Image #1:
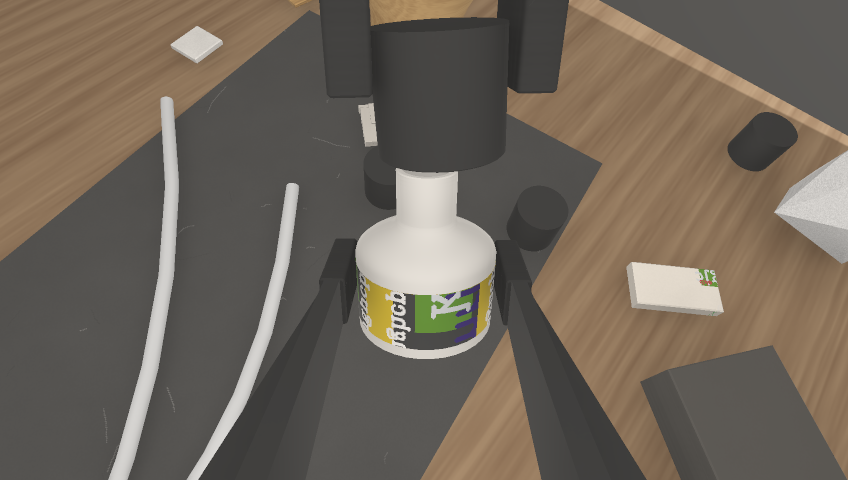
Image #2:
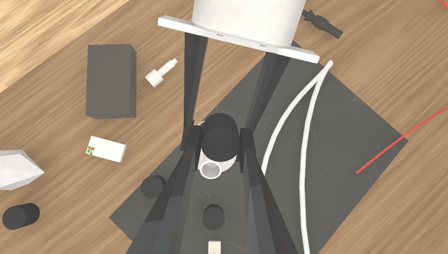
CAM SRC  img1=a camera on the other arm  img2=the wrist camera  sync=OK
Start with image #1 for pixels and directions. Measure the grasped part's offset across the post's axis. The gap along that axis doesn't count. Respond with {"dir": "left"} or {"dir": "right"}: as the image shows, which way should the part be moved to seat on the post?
{"dir": "left"}
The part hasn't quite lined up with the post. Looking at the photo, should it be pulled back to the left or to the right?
It should be pulled back to the left.
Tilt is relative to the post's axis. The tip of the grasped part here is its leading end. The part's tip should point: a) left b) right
a
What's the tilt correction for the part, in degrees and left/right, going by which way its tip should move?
4° left
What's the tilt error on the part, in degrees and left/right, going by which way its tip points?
4° right
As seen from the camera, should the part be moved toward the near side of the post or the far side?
far
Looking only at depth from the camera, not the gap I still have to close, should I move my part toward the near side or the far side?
Toward the far side.
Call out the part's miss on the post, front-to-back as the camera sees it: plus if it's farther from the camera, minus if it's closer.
-53.4 mm
